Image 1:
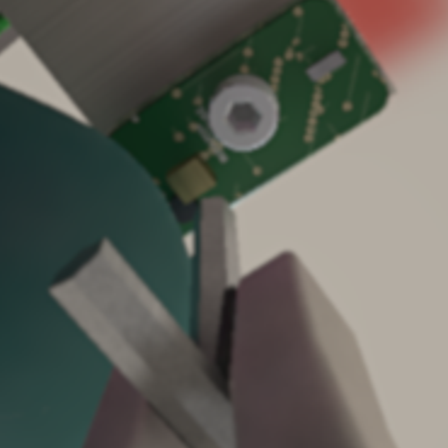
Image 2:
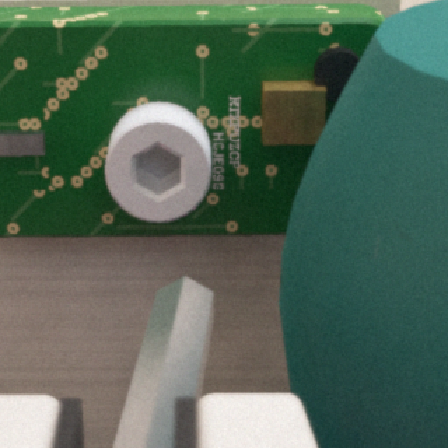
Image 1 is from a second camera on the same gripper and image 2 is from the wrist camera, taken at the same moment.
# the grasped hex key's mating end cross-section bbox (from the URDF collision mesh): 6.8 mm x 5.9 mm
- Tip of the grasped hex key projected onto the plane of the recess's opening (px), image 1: (229, 131)
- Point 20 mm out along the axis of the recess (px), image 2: (154, 220)
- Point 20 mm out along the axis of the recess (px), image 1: (238, 143)
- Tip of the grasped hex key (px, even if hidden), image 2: (185, 305)
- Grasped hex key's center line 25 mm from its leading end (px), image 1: (215, 276)
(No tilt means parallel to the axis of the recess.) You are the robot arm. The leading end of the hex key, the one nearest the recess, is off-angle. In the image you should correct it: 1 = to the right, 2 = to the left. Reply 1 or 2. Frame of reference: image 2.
2
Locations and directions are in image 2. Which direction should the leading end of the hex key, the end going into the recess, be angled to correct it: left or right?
left
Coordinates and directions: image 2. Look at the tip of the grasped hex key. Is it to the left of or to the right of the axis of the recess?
Right
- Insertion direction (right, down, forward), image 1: [0.01, -0.49, 0.87]
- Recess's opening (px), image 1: (242, 117)
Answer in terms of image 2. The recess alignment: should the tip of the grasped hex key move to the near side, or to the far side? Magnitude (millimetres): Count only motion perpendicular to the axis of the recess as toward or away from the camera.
1.2 mm to the far side
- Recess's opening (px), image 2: (158, 172)
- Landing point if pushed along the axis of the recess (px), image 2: (187, 165)
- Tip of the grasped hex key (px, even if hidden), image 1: (214, 214)
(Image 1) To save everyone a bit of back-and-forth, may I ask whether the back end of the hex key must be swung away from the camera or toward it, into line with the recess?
Away
